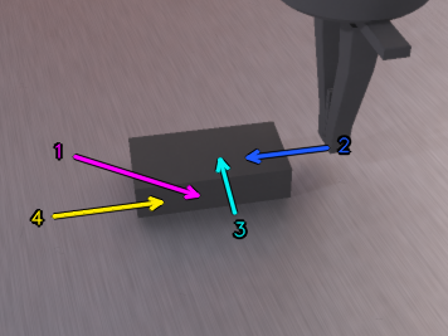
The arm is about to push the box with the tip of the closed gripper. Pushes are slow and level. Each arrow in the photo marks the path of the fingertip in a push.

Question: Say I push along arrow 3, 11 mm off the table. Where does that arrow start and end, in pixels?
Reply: From (234, 212) to (220, 159)

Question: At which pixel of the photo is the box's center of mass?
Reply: (208, 167)

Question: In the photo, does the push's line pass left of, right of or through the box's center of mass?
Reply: Right of it

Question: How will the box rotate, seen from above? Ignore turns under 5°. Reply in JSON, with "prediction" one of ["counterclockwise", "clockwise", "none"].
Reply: {"prediction": "counterclockwise"}
